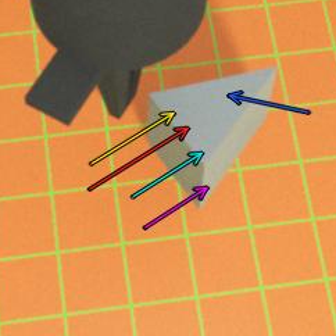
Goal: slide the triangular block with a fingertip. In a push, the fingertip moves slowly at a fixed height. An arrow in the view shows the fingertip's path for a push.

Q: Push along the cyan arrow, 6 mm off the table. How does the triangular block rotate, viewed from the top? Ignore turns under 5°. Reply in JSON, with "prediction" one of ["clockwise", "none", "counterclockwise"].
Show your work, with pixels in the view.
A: The push goes from [132, 196] to [201, 153].
In the view, it goes mostly right.
The center of mass is at [207, 133]. Projected to the push's height, it's at [205, 149].
The push's line passes through the center of mass.
Pushing right, through the center of mass, slides it with almost no turn.
Answer: {"prediction": "none"}
